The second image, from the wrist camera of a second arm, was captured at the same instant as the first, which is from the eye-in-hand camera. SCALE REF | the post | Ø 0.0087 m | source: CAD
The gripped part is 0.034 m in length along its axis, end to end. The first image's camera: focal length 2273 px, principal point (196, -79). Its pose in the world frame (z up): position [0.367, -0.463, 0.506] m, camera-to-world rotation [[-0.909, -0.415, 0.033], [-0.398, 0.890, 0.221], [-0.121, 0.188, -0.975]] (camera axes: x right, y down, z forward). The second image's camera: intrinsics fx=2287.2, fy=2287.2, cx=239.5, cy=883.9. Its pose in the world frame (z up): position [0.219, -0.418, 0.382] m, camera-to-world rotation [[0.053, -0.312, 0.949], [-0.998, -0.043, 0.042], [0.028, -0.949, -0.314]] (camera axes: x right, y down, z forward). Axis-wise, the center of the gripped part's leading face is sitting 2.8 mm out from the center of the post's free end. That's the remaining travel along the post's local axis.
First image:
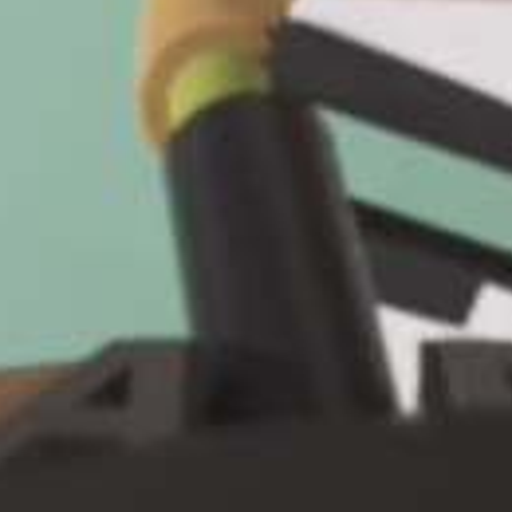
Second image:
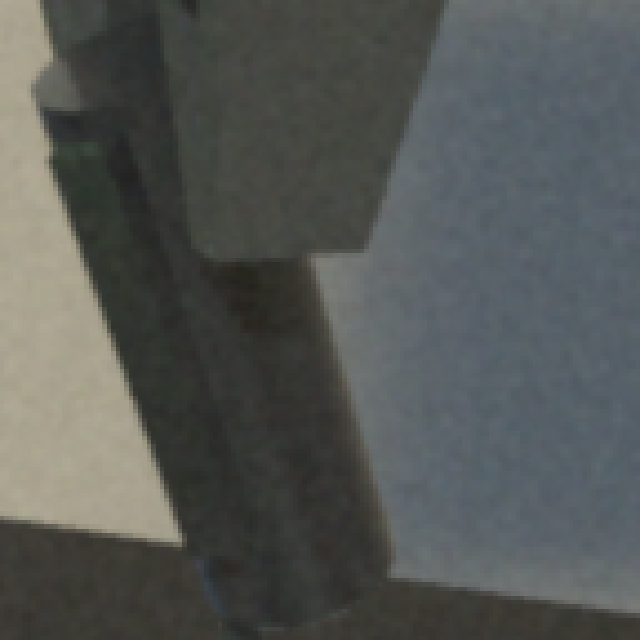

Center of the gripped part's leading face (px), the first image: (247, 155)
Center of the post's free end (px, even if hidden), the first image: (227, 189)
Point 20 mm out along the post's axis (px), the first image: (231, 308)
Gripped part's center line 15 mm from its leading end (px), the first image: (279, 309)
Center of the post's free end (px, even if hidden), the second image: (242, 617)
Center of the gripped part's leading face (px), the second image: (303, 575)
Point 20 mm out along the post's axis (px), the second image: (244, 299)
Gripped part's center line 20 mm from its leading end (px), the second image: (212, 292)
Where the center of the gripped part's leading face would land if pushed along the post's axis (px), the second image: (302, 617)
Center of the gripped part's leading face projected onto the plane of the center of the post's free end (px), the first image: (246, 141)
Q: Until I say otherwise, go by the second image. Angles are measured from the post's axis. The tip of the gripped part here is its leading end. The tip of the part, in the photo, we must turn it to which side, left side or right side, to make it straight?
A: left
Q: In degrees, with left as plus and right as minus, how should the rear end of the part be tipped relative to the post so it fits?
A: -16°
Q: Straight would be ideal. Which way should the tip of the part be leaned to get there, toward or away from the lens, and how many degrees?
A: Toward the lens, 14°
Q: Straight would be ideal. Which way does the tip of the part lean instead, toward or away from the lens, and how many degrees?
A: Away from the lens, 14°
